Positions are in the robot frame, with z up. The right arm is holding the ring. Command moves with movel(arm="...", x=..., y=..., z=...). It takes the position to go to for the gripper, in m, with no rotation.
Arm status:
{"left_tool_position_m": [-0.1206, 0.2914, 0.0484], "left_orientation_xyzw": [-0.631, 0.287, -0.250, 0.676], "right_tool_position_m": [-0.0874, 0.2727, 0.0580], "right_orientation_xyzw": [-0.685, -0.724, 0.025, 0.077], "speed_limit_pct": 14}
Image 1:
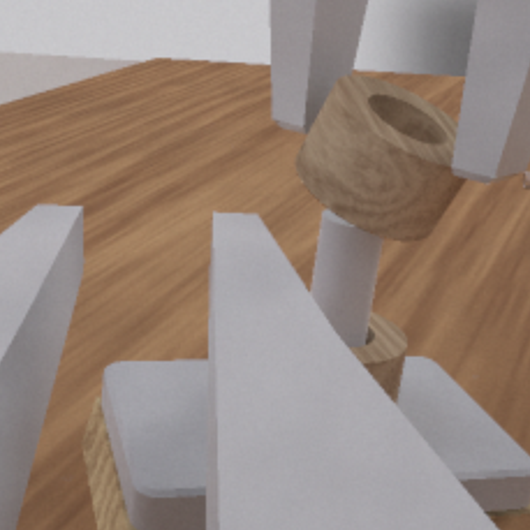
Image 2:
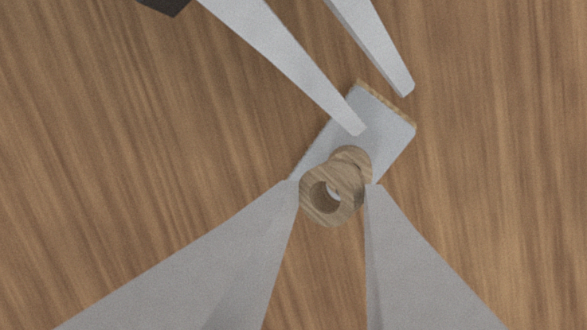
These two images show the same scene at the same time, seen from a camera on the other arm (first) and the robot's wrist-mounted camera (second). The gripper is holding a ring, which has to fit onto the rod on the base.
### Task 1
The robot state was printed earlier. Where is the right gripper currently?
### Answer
[-0.0874, 0.2727, 0.0580]

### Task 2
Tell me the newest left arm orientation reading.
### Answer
[-0.631, 0.287, -0.250, 0.676]
